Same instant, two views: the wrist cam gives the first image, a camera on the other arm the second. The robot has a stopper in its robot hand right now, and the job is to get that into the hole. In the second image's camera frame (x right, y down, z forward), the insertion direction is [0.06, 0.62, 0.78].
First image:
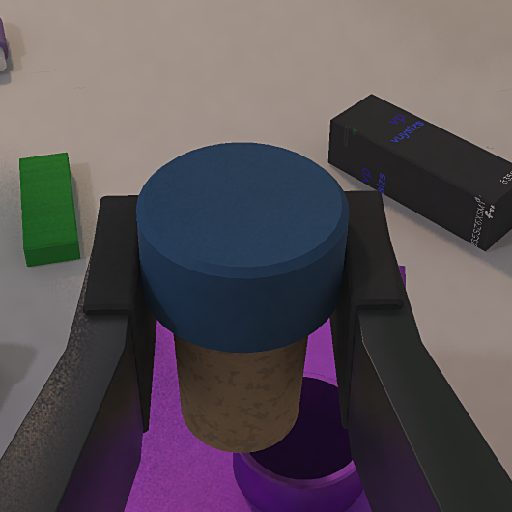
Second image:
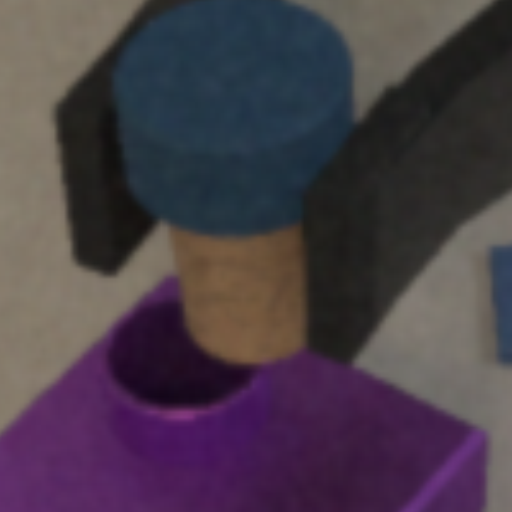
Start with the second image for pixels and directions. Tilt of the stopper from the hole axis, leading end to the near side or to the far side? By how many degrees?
Far side, 1°
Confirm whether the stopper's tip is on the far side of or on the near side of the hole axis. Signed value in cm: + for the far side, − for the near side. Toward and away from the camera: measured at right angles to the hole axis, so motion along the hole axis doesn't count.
-0.31
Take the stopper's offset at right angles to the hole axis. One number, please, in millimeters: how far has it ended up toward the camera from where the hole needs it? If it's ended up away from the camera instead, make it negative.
+3.1 mm
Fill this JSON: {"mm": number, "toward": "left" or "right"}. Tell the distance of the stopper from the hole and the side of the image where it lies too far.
{"mm": 10.3, "toward": "right"}
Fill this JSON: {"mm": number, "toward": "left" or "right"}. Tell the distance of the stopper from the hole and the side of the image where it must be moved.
{"mm": 10.3, "toward": "left"}
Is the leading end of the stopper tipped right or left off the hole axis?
Right
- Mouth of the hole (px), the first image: [301, 425]
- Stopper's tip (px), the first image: [239, 403]
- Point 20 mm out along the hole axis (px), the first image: [305, 345]
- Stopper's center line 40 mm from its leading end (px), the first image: [242, 208]
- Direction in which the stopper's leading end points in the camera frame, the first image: [-0.01, 0.82, 0.57]
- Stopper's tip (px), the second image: [256, 311]
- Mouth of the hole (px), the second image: [182, 351]
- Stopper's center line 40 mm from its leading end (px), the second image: [232, 76]
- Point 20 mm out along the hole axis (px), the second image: [172, 245]
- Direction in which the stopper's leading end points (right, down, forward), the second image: [0.09, 0.61, 0.79]
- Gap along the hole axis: 0.99 cm
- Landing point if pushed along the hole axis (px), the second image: [259, 362]
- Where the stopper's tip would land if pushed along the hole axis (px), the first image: [240, 441]
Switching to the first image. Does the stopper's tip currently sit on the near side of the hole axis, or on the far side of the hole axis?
Near side
